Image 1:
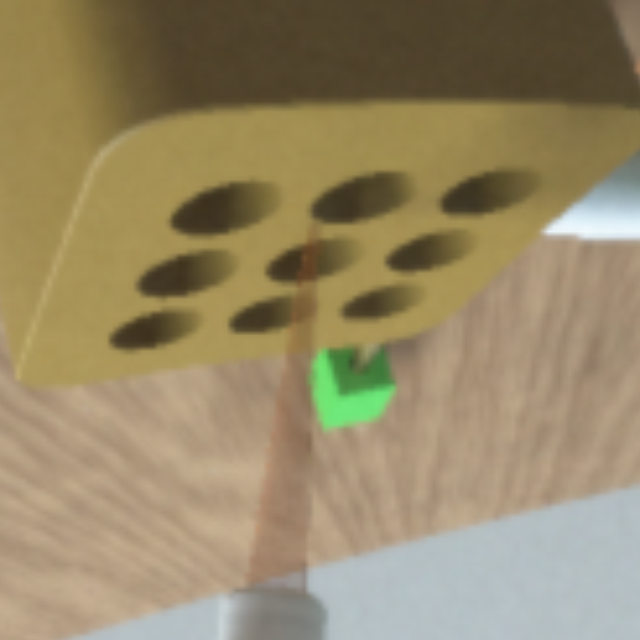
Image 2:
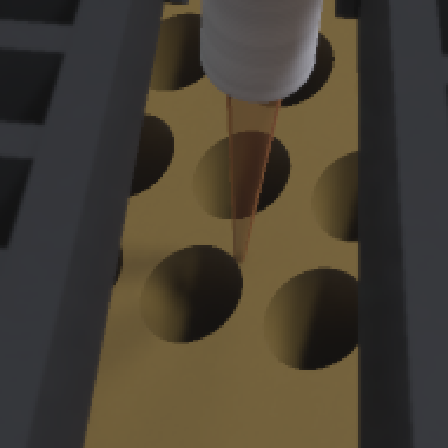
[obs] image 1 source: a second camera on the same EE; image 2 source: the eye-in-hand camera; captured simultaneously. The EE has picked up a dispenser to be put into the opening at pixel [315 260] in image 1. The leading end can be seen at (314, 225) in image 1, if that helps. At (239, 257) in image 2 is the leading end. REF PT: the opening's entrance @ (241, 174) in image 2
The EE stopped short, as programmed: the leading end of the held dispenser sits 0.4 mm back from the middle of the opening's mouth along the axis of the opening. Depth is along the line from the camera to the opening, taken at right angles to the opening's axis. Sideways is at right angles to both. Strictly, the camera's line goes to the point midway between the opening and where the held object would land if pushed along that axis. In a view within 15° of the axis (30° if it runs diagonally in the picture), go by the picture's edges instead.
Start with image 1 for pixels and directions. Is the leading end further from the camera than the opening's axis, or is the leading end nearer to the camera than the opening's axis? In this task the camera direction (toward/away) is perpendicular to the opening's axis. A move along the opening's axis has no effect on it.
nearer

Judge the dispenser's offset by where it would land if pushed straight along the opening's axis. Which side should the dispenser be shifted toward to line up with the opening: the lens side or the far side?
the far side

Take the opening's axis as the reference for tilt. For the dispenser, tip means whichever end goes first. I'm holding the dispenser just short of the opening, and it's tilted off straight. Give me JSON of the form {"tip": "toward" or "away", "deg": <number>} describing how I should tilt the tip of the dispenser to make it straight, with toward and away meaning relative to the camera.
{"tip": "toward", "deg": 8}

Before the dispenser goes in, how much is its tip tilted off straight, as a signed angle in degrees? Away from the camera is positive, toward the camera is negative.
+8°

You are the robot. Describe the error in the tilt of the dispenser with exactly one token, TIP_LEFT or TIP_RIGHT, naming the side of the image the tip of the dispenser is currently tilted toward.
TIP_RIGHT

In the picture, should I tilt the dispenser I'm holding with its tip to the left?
Yes

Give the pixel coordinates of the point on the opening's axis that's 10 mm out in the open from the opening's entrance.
(339, 340)

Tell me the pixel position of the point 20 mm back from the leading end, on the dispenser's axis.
(295, 397)

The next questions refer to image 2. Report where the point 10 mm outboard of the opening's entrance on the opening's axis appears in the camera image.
(213, 124)

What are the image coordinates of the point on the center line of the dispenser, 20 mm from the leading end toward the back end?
(247, 169)

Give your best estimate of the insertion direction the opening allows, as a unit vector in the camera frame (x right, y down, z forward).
[0.25, 0.67, 0.70]

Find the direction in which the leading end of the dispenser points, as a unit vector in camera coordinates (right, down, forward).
[-0.10, 0.62, 0.77]

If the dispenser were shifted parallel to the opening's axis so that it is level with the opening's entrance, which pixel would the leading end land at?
(240, 259)

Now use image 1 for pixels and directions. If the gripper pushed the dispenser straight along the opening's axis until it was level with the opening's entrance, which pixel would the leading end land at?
(313, 222)

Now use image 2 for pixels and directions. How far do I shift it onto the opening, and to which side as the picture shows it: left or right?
4.7 mm to the right
